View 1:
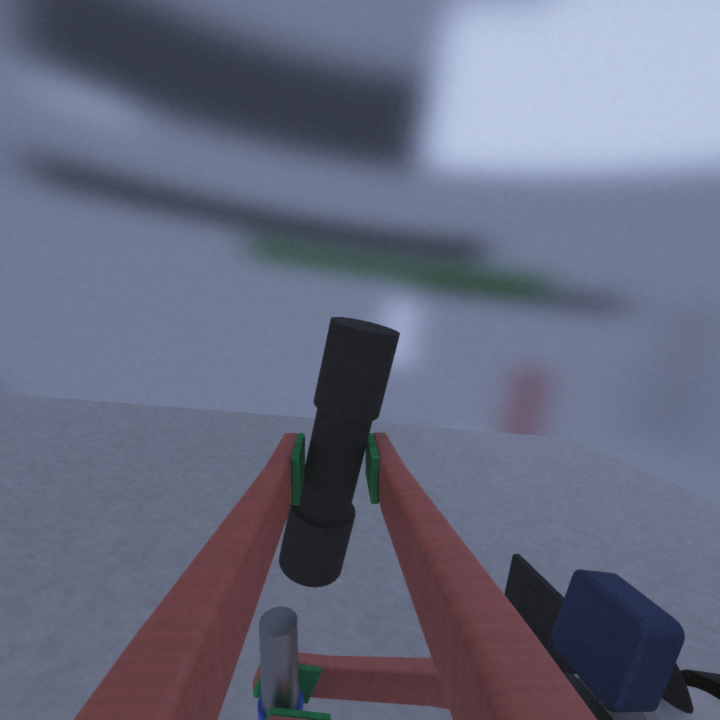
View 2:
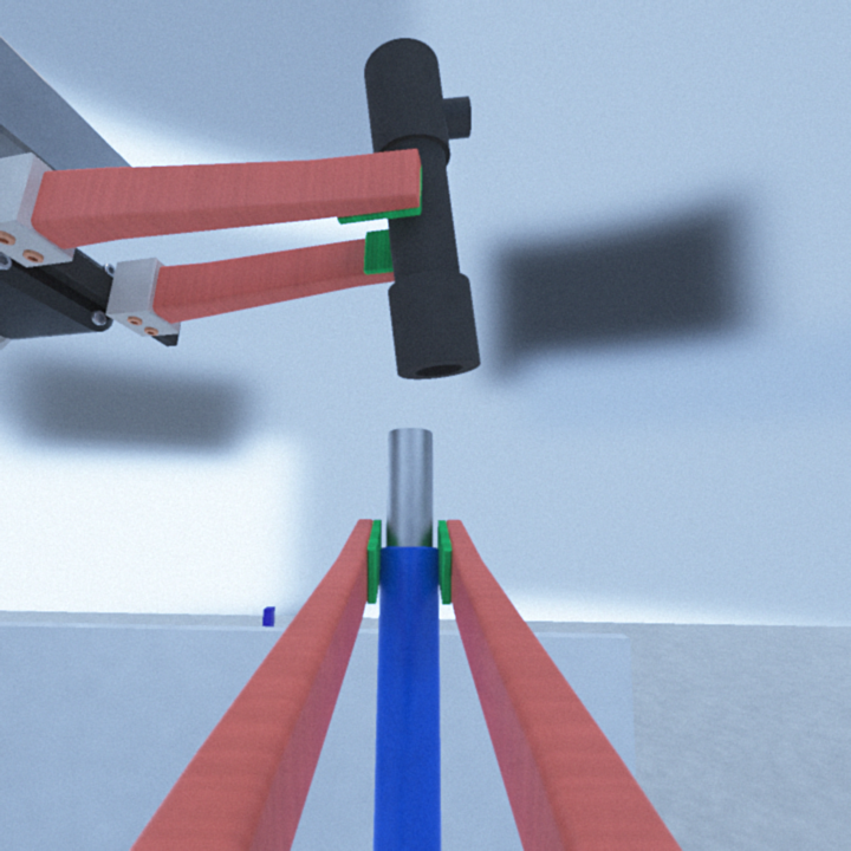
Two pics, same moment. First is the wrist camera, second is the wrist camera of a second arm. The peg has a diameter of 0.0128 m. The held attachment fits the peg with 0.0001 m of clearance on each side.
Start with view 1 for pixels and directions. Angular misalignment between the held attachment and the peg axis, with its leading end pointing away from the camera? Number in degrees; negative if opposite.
6
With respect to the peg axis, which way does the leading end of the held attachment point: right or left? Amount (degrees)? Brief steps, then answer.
Leading end at (310, 562)
50 mm back along its center line: (340, 435)
If it were straight, that would be at (309, 427)
The difference has a component of 29.6 px right
At about 3.03 px/mm, that's 29.6 / 3.03 = 9.8 mm
Its tail end leans asin(9.8 / 50) = 11° that way, so its leading end points left
Answer: left, 11°
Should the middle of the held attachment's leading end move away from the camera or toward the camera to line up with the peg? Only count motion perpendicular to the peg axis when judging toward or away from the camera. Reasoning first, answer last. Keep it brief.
View 1: leading end at (310, 562), peg at (278, 621)
View 2: leading end at (439, 370), peg at (410, 433)
Let g be the gap along the axis, d the offset away from view 1's camera, and s the offset to the right in view 1
s ≈ 11.4 mm
In view 1 it looks 16.2 mm out along the axis: 0.74 g + 0.67 d - 0.03 s = 16.2
In view 2 it looks 7.6 mm across the axis (right is positive): 0.99 d - 0.1 s = 7.6
Solving: g = 14.4 mm, d = 8.8 mm
Answer: toward
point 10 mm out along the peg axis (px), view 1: (277, 594)
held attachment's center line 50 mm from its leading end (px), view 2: (416, 194)
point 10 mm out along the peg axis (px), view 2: (410, 400)
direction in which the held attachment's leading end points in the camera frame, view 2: [0.12, 0.99, -0.08]
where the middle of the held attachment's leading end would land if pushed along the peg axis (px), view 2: (439, 421)
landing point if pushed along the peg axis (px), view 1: (310, 598)
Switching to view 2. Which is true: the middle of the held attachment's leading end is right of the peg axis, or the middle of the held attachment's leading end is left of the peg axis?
right
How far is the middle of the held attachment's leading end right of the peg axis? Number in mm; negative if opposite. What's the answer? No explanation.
7.9
